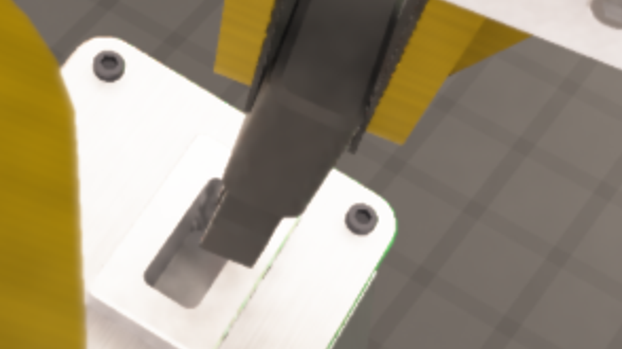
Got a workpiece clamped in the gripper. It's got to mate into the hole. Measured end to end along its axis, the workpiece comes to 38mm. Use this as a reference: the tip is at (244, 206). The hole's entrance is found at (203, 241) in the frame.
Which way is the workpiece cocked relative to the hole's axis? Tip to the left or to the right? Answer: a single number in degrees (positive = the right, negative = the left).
-4
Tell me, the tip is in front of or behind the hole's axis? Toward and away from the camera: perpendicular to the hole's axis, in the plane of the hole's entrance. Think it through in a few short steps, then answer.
Tip at (244, 206), hole at (203, 241)
Gap along the axis ≈ 8.0 mm
Pushed straight in, it lands at (233, 233)
Its miss has a component of 18.3 px away from the viewer
Scale that way ≈ 6.73 px/mm
Offset = 18.3 / 6.73 = 2.7 mm
Answer: Behind
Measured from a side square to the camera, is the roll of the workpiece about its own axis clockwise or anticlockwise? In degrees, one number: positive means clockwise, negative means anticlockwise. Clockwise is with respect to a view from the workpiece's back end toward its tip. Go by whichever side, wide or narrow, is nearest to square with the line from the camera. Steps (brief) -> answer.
Across its tip, its midline runs from (218, 195) to (270, 218)
Square to the camera, that would run from (219, 192) to (269, 220)
So it's rolled about 7° anticlockwise
Answer: -7
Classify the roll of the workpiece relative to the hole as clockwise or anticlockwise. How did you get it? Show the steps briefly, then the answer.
Across its tip, its midline runs from (218, 195) to (270, 218)
Matched to the hole, that would run from (220, 191) to (268, 222)
So it's rolled about 12° anticlockwise
Answer: Anticlockwise
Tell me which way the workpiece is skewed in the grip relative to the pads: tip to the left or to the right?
Left
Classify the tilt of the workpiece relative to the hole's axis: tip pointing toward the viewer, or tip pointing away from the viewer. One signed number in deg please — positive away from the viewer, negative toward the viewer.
-4
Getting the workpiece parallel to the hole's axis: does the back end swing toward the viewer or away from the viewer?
Toward
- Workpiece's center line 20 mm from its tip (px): (291, 123)
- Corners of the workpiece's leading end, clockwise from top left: (237, 146), (288, 168), (252, 269), (198, 247)
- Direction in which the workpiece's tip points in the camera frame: [-0.27, 0.41, 0.87]
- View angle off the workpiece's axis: 33 deg
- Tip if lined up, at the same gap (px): (212, 214)
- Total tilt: 6 deg
